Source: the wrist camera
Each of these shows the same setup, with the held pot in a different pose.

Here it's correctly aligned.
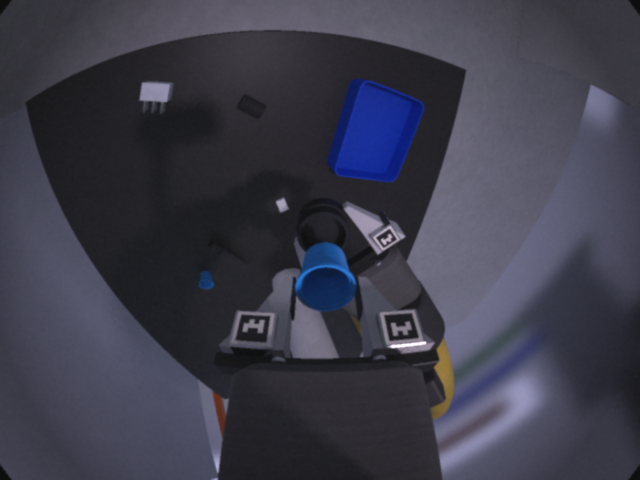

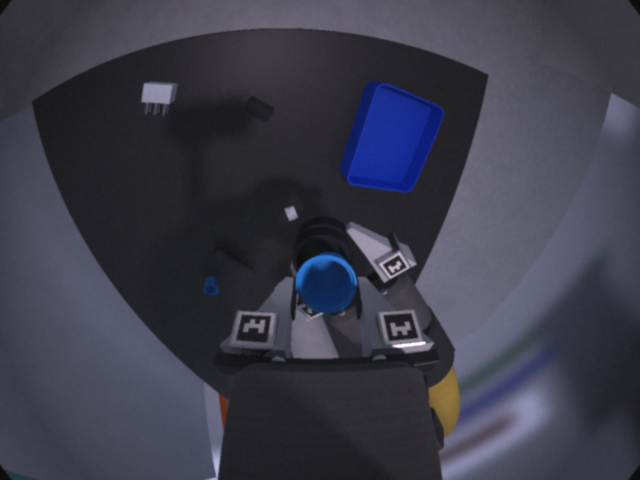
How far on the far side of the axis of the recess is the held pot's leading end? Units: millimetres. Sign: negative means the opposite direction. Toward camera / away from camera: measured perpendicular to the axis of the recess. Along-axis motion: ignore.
3

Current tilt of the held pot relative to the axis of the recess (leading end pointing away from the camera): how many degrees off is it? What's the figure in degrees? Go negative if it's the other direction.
21

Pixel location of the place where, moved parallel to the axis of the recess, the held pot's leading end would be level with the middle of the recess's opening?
(329, 267)

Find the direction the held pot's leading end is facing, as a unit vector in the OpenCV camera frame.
[0.09, -0.13, 0.99]

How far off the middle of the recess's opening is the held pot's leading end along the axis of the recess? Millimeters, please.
4 mm

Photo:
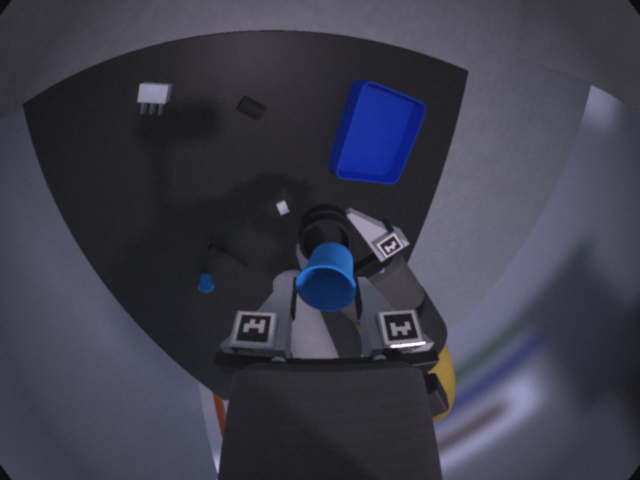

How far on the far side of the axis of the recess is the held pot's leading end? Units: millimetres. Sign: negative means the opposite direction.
-2

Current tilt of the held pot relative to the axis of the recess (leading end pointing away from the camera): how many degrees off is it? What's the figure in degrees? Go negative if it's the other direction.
0

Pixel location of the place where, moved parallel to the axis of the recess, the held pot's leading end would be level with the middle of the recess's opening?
(330, 240)

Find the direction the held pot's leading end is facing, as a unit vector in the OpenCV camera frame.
[0.17, -0.49, 0.85]

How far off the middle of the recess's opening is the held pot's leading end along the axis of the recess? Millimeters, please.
23 mm

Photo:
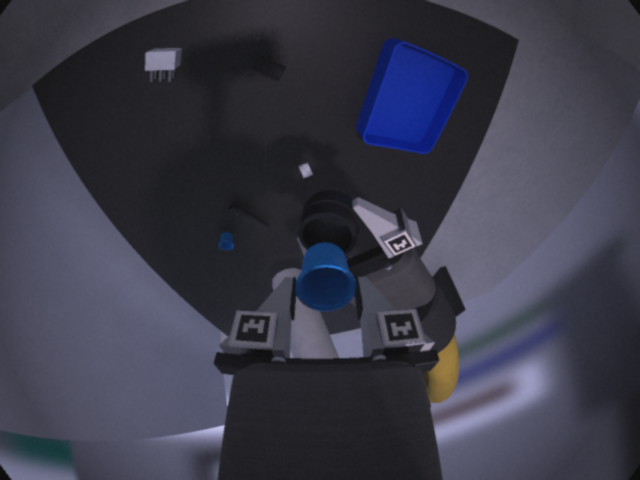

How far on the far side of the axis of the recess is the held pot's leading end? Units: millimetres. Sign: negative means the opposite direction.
5

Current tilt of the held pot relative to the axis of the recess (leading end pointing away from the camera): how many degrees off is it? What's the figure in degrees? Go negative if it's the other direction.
13

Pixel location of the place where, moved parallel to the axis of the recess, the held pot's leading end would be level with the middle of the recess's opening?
(327, 244)

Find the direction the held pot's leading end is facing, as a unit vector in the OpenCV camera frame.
[-0.01, -0.48, 0.87]

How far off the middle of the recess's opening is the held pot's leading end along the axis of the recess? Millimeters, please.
14 mm

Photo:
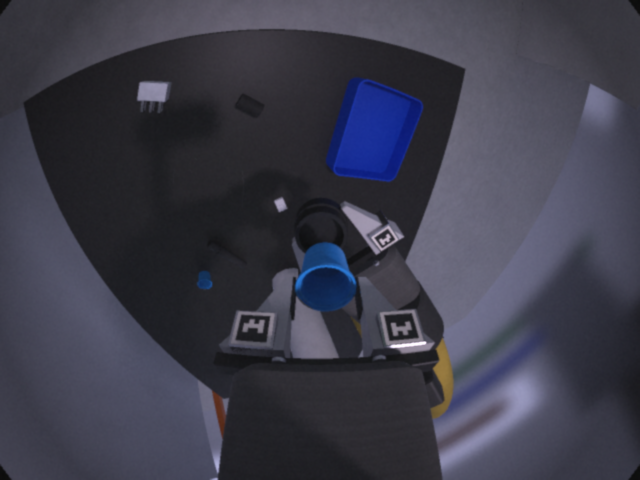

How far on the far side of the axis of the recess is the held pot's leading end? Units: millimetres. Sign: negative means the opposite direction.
0

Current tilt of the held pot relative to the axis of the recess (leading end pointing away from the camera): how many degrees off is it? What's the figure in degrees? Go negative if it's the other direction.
0

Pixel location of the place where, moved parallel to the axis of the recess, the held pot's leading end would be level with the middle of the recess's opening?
(323, 237)

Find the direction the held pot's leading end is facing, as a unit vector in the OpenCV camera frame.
[-0.01, -0.48, 0.87]

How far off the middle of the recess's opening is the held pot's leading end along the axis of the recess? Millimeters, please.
28 mm

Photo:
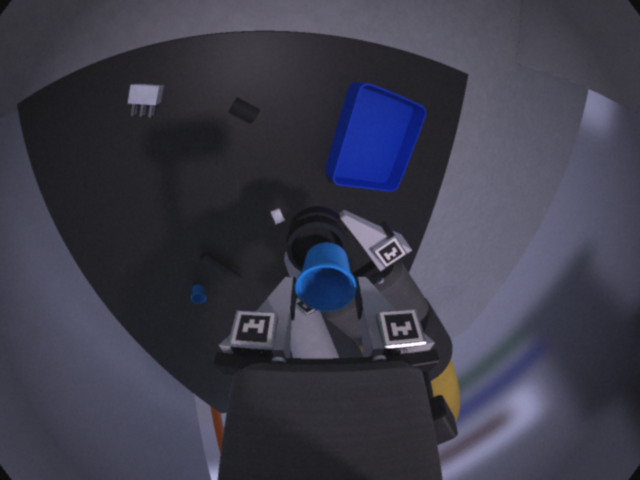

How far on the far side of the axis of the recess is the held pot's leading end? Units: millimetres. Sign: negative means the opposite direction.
4

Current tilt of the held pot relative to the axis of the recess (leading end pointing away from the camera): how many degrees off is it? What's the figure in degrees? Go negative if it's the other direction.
-3

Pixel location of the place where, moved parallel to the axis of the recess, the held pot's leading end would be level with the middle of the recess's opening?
(326, 257)

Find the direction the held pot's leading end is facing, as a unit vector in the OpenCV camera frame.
[0.04, -0.49, 0.87]

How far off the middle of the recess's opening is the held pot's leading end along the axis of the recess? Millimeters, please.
4 mm

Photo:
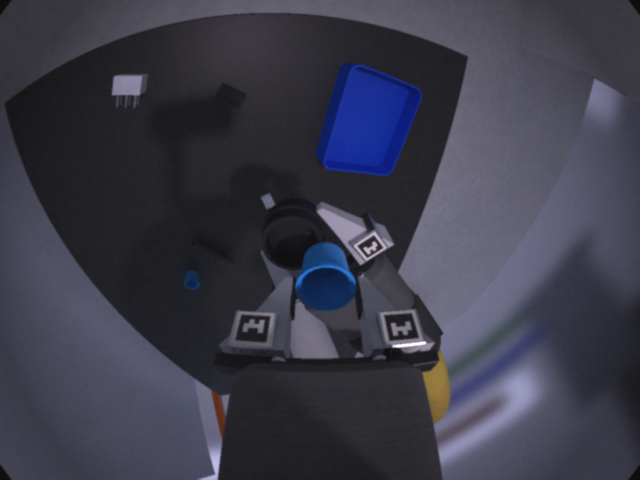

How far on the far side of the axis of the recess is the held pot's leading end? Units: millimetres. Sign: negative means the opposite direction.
8

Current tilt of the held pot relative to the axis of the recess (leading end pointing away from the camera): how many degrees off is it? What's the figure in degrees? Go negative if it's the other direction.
1

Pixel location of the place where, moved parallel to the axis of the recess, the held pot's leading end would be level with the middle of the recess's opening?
(324, 258)

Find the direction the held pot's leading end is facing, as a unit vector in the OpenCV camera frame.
[0.00, -0.49, 0.87]

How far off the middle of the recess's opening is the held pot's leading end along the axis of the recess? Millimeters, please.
2 mm

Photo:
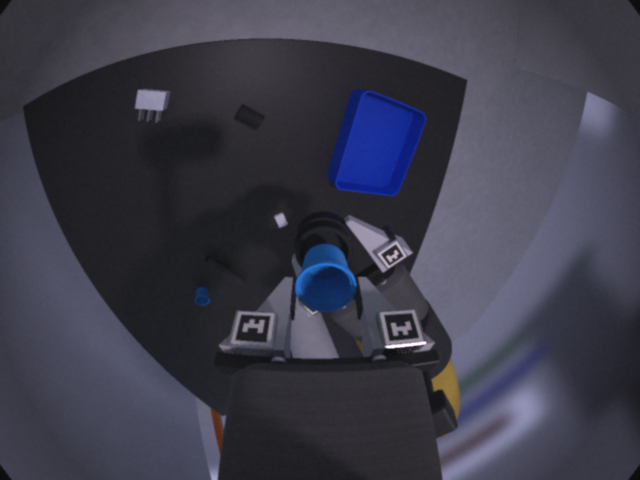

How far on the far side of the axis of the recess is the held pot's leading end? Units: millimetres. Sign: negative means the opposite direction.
0

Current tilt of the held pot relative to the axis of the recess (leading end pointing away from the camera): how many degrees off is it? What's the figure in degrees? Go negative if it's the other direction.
0

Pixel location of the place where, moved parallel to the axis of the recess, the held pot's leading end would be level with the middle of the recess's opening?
(324, 253)

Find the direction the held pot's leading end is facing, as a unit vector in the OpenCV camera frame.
[0.00, -0.43, 0.90]

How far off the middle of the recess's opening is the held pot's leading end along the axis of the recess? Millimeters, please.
11 mm
